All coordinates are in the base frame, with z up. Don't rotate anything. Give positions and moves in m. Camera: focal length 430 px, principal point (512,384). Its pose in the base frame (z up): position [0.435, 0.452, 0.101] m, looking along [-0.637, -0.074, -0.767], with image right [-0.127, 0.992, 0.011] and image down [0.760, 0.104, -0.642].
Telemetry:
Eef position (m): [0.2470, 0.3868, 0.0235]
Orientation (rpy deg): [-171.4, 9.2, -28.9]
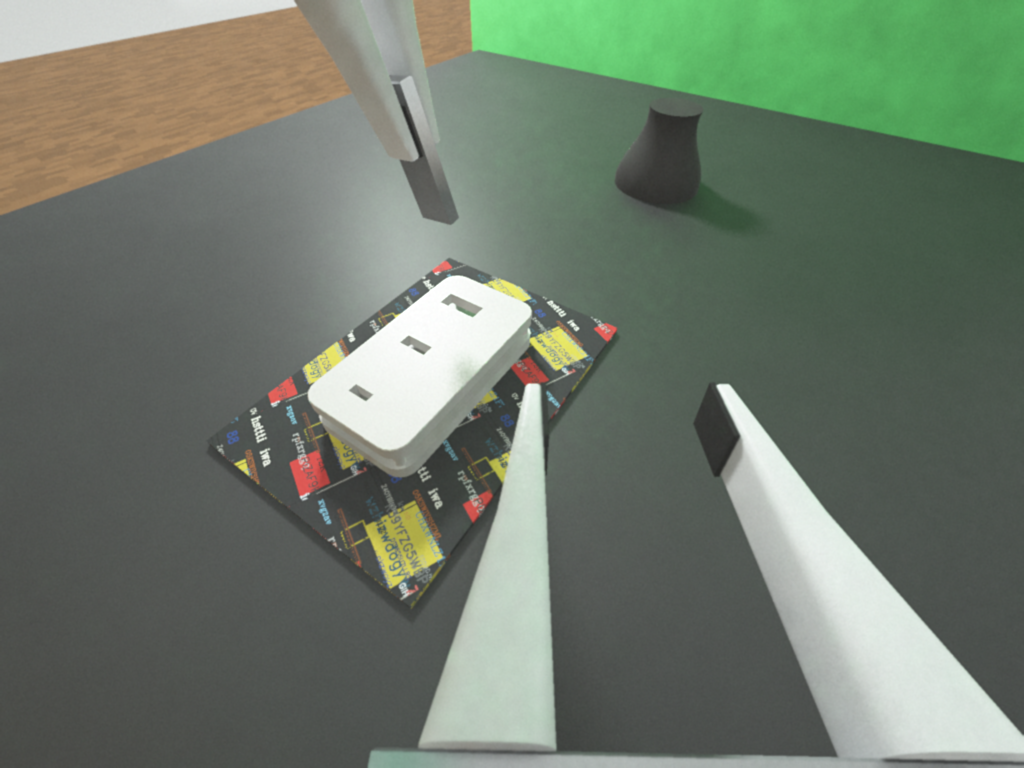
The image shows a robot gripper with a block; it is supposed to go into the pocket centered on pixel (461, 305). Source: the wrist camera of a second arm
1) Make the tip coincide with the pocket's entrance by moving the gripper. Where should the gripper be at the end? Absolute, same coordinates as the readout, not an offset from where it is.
[0.2593, 0.3960, -0.0190]
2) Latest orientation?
[-171.4, 9.2, -28.9]
